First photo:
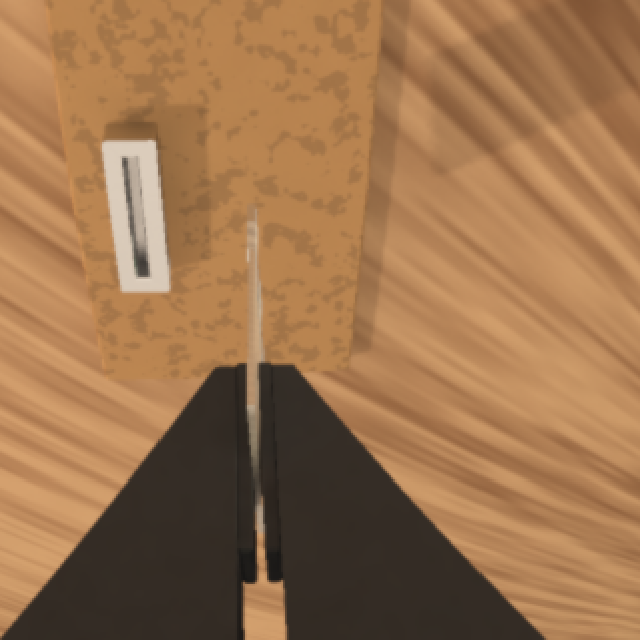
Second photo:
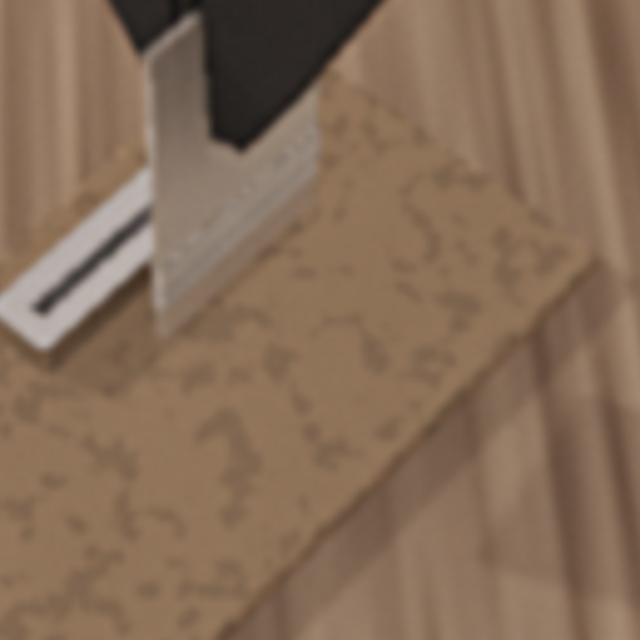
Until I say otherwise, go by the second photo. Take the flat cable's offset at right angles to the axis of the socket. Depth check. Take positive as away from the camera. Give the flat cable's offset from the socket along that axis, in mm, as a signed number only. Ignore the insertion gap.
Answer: -12
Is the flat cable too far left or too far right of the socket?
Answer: right
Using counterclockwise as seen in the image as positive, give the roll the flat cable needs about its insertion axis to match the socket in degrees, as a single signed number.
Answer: -2.3
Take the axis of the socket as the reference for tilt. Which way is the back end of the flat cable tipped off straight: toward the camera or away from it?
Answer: The back end is tipped away from the camera.
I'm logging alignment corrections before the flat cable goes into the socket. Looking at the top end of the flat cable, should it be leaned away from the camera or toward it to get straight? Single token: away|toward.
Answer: toward
